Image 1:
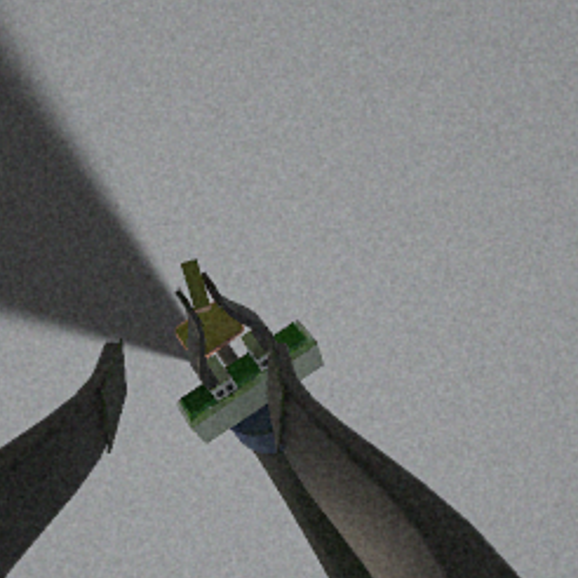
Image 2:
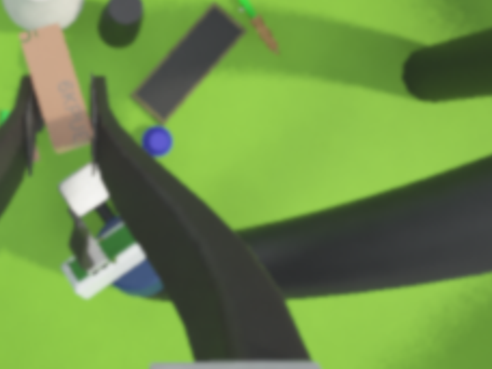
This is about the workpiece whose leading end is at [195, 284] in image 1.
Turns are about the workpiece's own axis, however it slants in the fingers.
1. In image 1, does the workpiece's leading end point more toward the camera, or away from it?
Toward
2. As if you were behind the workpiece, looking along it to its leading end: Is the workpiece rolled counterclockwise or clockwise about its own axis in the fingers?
Counterclockwise
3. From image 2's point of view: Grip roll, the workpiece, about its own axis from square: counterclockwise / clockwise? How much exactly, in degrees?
Counterclockwise, 17 deg
